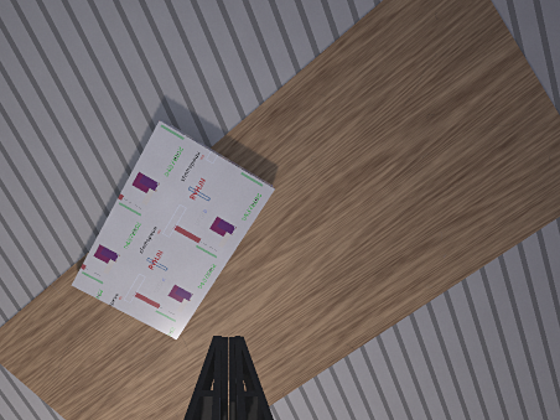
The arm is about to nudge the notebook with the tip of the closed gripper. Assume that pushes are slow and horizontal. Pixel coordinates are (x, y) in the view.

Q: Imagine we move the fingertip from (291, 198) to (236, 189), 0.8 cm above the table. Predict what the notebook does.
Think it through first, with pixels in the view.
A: In the view, it goes mostly left.
The center of mass is at (170, 236).
The push's line passes above the center of mass.
Pushing left, above the center of mass, turns it counterclockwise.
Answer: It slides, and turns counterclockwise by about 15° (seen from above).
